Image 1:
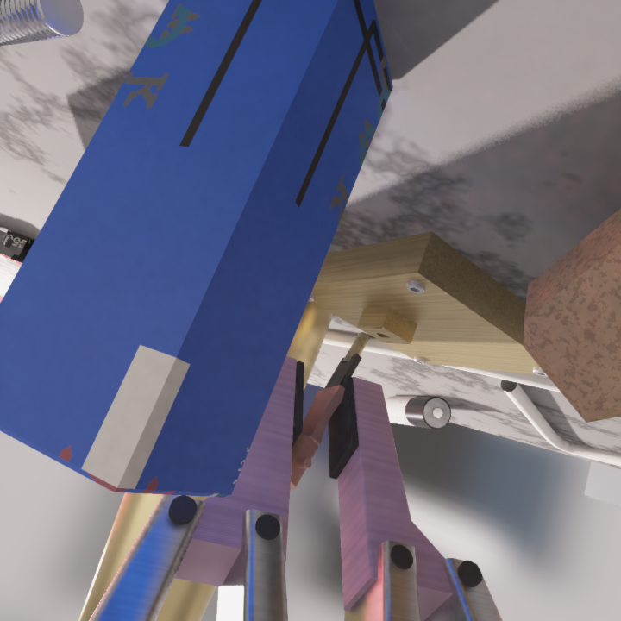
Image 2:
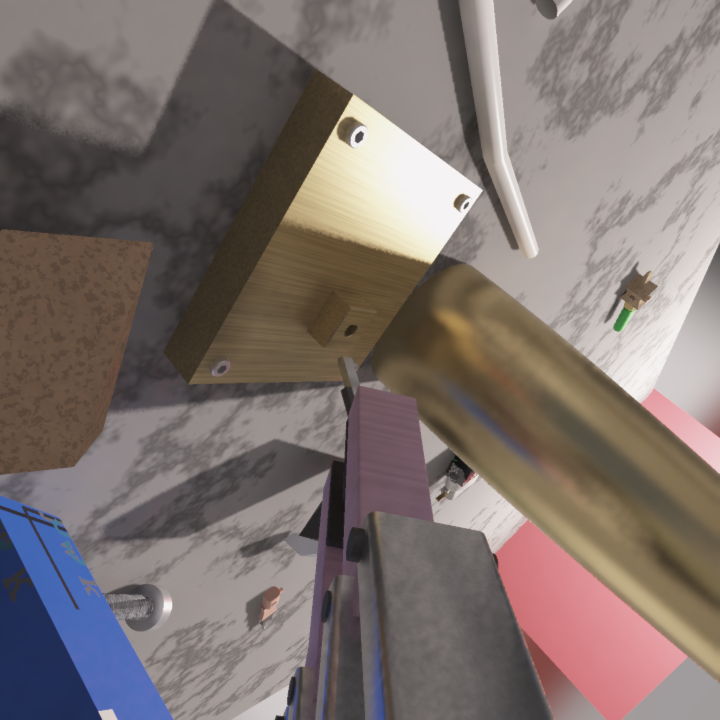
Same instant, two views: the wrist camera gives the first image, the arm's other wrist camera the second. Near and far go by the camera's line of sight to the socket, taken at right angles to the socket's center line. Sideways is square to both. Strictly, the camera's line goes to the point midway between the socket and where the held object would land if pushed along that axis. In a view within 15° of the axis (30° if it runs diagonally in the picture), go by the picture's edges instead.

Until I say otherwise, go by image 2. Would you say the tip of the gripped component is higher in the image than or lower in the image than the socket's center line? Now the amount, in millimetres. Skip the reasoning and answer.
lower, 6.4 mm
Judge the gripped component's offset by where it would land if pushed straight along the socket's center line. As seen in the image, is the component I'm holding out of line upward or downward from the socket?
downward
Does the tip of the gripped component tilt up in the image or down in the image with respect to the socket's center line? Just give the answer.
up
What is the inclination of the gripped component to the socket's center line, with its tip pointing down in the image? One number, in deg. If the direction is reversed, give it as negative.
-25
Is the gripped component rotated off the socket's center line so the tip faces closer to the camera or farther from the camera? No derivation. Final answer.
farther
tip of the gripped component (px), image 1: (364, 336)
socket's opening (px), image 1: (383, 336)
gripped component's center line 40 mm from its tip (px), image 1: (301, 444)
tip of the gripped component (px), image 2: (344, 358)
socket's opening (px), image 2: (351, 330)
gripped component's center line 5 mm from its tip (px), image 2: (349, 375)
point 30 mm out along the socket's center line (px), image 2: (435, 410)
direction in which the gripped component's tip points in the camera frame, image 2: [-0.26, -0.85, 0.46]
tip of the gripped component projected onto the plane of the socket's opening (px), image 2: (336, 351)
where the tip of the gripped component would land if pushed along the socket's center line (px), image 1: (367, 327)
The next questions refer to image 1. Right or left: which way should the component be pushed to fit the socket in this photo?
It should be pushed to the right.
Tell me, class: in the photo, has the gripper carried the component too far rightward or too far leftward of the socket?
It has carried it too far leftward.
